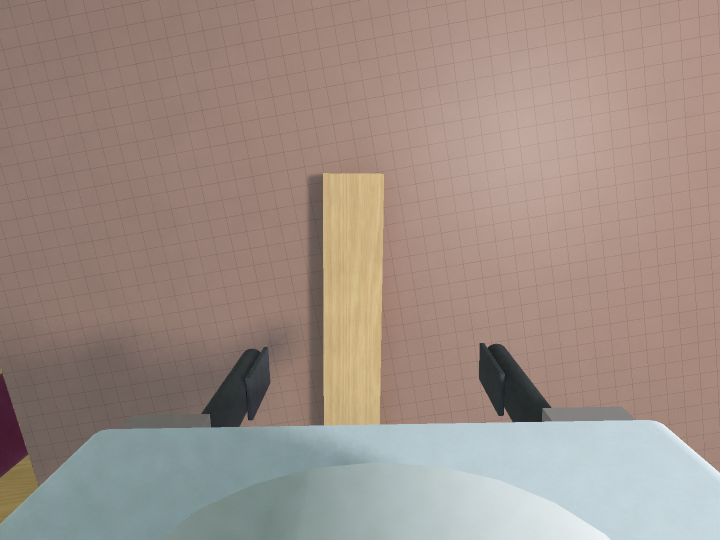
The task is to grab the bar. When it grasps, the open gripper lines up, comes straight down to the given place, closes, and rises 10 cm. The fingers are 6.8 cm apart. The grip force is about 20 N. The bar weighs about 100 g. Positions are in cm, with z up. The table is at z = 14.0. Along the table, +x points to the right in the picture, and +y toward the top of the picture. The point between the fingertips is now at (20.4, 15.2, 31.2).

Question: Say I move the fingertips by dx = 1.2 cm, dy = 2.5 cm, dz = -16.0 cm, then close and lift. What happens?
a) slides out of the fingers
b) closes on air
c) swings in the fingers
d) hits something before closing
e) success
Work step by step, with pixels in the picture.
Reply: Open fingertips: (336, 231) and (446, 228)
Their height above the table: 1.2 cm
Way in: a finger hits the bar at (333, 243).
Answer: d

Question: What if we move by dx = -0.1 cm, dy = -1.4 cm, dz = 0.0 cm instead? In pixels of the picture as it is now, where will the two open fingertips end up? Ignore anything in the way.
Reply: (268, 404) and (475, 400)

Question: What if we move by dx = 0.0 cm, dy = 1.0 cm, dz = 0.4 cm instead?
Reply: (265, 340) and (483, 335)

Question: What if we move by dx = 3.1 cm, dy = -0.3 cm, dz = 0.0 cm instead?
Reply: (366, 373) and (576, 369)

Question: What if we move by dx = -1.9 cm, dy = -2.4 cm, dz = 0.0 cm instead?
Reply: (216, 432) and (419, 429)
